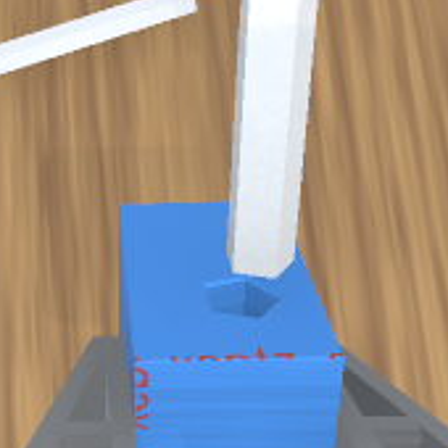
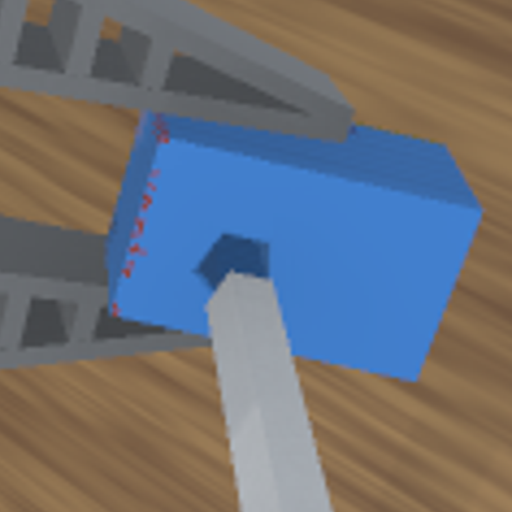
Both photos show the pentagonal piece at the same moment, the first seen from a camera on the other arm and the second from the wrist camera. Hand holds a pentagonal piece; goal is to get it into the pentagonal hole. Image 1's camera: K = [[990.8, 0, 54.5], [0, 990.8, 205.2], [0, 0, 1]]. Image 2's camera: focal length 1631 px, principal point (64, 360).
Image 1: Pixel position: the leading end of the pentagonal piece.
(258, 261)
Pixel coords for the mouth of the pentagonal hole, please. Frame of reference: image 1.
(239, 296)
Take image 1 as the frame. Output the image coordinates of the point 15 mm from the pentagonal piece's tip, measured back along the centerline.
(268, 128)
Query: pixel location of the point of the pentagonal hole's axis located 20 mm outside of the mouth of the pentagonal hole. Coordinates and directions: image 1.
(251, 120)
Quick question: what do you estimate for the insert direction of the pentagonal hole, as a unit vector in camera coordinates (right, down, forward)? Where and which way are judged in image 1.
[0.03, 0.89, 0.45]
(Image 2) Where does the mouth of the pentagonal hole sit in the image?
(237, 268)
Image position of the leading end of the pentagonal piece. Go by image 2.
(242, 302)
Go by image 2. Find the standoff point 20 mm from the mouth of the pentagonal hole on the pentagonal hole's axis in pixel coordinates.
(257, 361)
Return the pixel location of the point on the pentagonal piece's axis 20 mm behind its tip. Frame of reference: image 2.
(264, 401)
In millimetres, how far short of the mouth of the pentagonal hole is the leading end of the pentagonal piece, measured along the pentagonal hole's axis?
4 mm
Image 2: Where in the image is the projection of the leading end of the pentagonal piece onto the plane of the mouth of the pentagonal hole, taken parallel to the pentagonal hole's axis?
(239, 286)
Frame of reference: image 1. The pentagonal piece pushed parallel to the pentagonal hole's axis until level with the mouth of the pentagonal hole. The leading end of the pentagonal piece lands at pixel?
(256, 292)
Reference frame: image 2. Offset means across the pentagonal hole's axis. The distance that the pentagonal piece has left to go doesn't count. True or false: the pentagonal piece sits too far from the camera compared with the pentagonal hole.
True
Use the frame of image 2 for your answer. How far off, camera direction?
2 mm too far from the camera.
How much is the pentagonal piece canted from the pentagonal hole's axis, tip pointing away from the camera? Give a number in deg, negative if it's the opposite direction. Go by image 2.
0
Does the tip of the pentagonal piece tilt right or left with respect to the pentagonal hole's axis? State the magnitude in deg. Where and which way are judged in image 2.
0°
